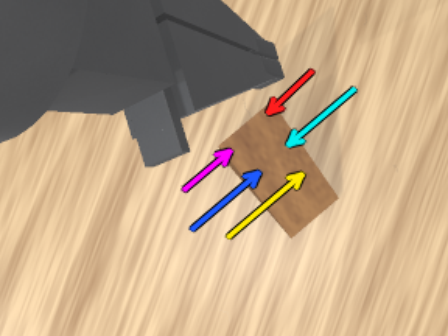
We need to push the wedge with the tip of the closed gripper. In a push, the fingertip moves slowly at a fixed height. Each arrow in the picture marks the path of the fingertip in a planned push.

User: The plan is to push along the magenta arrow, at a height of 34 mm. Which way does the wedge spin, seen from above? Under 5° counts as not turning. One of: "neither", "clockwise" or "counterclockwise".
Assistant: clockwise
